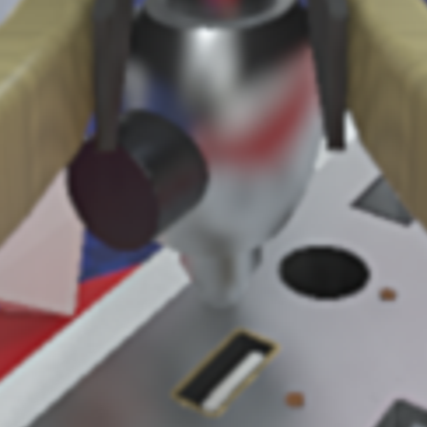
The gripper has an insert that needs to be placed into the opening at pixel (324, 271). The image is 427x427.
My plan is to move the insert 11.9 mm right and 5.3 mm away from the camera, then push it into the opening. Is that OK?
Yes. It's already straight, so go ahead.

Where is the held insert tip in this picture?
(220, 295)

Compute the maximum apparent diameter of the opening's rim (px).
94

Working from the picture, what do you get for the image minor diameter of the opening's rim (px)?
56

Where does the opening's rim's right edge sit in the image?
(370, 273)

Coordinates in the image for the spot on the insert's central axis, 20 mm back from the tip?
(220, 135)

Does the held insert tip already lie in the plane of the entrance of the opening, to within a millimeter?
yes

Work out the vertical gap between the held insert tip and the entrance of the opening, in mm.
0.1

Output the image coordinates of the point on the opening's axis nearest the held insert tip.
(324, 270)

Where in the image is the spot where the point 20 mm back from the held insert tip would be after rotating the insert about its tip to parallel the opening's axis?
(220, 135)

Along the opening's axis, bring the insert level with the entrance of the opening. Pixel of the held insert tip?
(220, 297)

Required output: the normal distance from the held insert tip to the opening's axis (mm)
13.1
